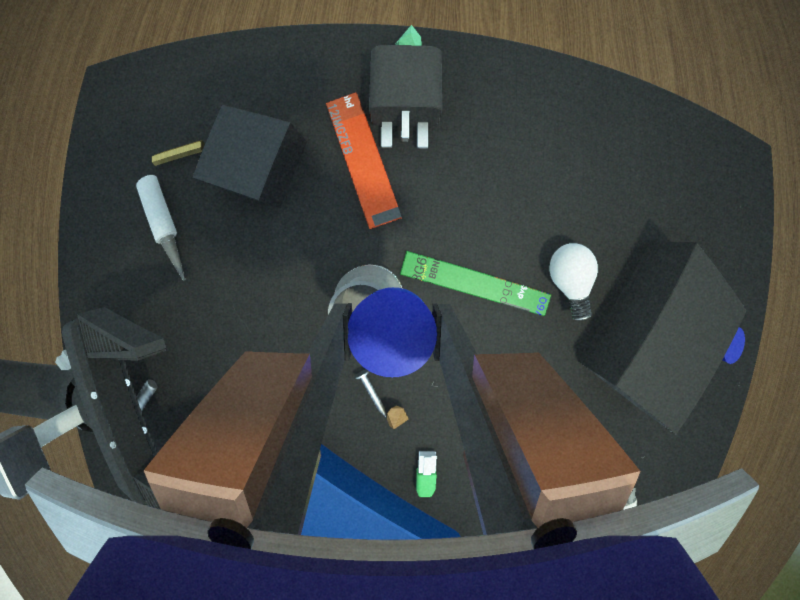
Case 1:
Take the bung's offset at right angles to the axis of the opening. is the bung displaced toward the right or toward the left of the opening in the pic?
toward the right

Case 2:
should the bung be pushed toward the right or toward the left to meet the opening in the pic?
toward the left

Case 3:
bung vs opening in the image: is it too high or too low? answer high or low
high

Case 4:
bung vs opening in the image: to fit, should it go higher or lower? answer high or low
low

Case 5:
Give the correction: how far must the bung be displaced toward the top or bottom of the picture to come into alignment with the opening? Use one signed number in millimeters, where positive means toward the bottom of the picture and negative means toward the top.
+2.4 mm
